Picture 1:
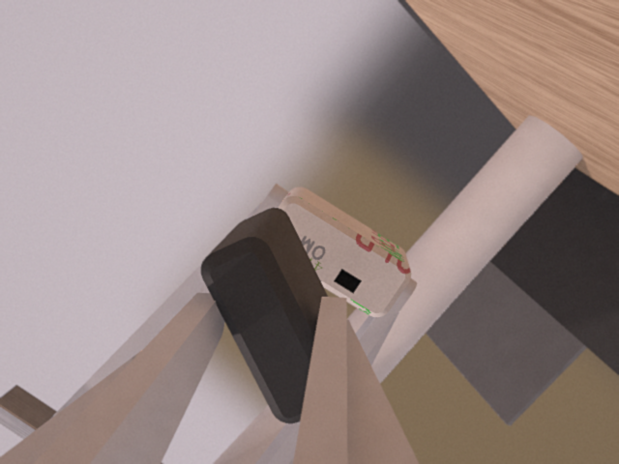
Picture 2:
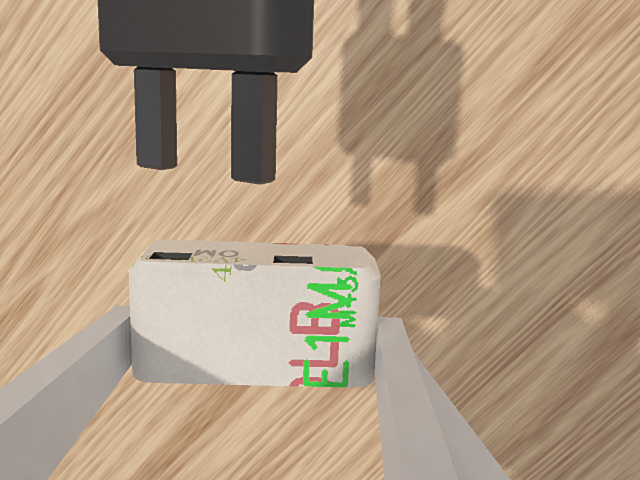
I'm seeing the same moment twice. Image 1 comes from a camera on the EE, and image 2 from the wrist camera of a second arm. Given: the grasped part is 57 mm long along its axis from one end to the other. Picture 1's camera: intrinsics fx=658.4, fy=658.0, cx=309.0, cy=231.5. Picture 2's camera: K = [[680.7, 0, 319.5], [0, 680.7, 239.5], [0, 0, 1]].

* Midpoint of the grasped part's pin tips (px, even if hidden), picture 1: (297, 263)
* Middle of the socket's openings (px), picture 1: (316, 261)
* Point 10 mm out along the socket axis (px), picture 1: (314, 270)
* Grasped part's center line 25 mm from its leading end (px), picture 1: (287, 289)
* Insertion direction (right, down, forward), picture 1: [0.07, -0.20, 0.98]
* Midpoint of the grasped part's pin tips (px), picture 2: (202, 174)
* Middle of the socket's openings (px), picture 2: (232, 257)
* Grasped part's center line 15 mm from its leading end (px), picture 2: (202, 87)
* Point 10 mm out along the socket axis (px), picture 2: (232, 203)
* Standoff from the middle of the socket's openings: 14.9 mm
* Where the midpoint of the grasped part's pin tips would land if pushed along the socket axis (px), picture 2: (203, 256)
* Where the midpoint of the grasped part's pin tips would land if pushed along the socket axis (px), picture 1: (301, 251)

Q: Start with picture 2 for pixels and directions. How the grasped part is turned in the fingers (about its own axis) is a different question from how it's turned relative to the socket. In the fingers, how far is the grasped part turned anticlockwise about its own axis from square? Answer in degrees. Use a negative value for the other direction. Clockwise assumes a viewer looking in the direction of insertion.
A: +27

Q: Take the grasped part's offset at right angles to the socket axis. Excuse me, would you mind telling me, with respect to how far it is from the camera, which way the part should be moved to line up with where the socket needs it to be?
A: Nearer the camera

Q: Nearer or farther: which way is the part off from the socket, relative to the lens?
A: Farther

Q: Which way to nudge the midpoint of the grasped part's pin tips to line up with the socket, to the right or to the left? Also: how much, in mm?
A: 5.1 mm right

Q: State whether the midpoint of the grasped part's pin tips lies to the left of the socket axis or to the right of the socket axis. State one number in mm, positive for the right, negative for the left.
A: -5.1

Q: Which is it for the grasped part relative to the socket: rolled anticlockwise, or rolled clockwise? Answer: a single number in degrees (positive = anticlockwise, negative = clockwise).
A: -33
